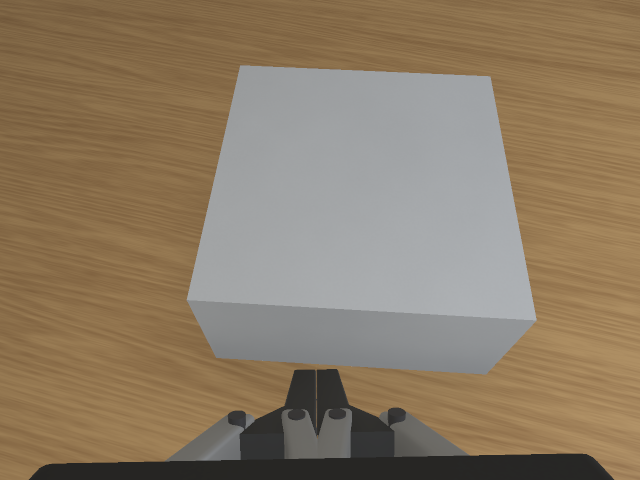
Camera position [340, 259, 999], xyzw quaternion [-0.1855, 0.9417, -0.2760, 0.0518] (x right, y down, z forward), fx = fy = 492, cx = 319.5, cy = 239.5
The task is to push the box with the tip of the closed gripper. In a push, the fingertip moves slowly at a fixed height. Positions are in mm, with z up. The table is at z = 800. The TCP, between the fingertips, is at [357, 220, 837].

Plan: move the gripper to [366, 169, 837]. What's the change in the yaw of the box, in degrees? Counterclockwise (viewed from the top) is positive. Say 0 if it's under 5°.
0

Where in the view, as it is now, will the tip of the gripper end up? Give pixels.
[344, 262]
